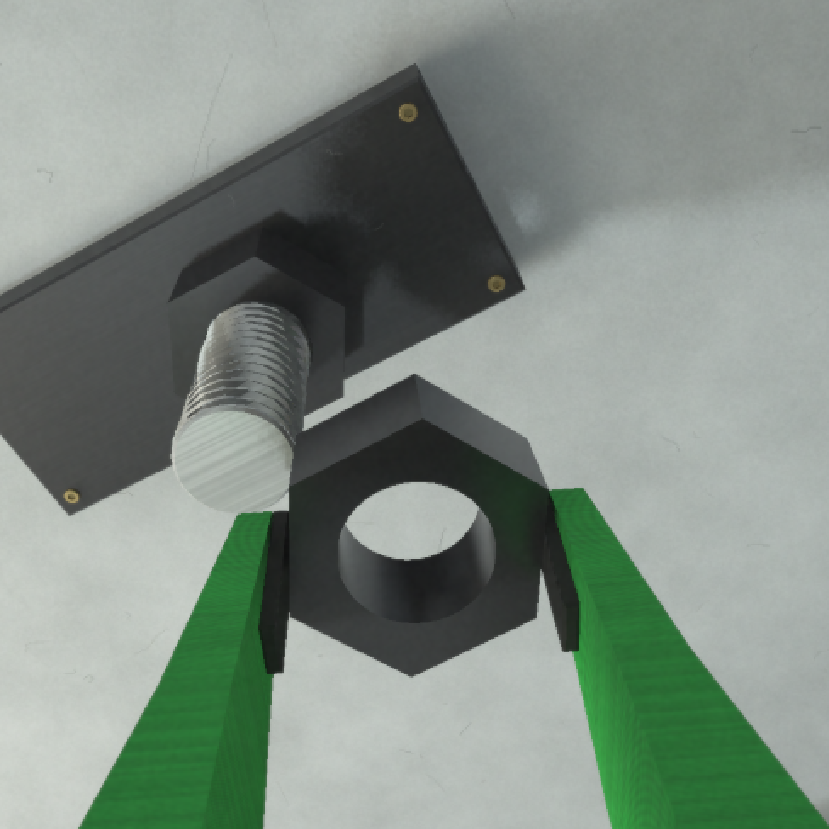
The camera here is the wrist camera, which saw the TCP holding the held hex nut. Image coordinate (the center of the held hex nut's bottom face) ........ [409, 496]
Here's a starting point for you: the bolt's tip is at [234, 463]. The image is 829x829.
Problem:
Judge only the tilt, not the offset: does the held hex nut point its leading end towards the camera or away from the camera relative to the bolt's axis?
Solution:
away
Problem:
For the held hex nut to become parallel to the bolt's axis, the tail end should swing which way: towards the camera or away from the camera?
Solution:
away
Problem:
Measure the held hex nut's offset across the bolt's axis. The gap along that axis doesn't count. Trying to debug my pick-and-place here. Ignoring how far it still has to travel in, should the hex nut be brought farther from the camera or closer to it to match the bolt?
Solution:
Farther
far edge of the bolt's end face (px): [234, 512]
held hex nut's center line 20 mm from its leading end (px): [416, 553]
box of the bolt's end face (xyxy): [174, 411, 294, 512]
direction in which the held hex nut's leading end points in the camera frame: [-0.04, -0.38, 0.93]
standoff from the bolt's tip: 14.7 mm
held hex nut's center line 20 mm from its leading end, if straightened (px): [415, 568]
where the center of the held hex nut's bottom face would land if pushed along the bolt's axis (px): [406, 452]
